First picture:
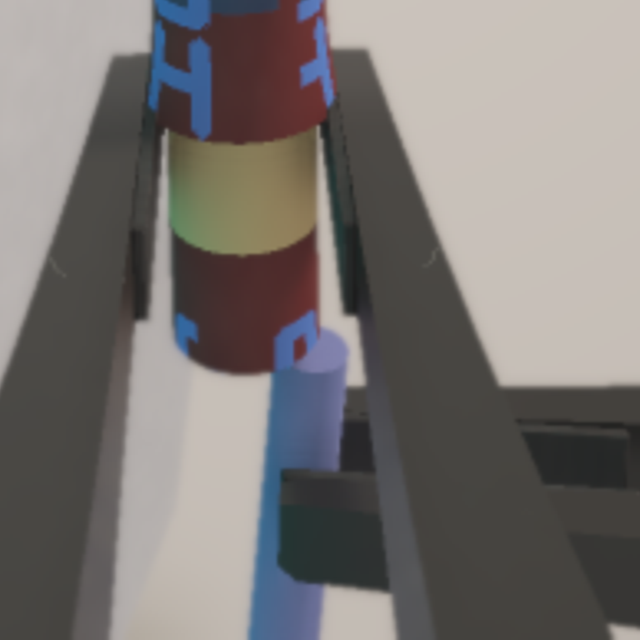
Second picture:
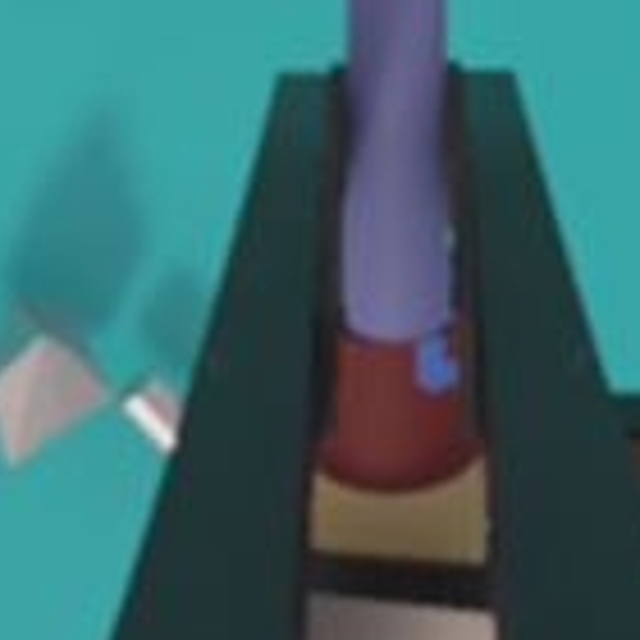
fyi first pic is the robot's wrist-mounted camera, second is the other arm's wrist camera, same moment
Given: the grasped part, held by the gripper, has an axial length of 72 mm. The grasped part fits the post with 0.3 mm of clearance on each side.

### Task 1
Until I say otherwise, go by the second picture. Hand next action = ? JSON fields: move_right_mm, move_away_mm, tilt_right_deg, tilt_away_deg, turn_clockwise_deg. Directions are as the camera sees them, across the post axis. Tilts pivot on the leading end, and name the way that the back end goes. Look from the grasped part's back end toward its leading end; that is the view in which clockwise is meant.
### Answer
{"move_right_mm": 0.4, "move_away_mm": -5.9, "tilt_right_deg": 0, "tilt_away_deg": -5, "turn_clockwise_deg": 0}
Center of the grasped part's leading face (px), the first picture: (246, 330)
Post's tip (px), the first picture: (311, 347)
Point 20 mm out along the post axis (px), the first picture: (331, 142)
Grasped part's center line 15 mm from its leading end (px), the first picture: (242, 177)
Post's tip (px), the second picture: (396, 316)
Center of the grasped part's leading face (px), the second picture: (391, 286)
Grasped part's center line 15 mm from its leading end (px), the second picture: (392, 477)
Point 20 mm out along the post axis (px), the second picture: (397, 596)
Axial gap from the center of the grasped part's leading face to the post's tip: 0.7 mm
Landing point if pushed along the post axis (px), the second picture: (391, 276)
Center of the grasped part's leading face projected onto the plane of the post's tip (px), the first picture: (245, 337)
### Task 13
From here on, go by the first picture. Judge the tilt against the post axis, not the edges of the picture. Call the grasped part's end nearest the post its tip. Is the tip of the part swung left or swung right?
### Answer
It's swung right.
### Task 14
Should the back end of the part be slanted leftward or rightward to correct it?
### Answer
It should be slanted rightward.
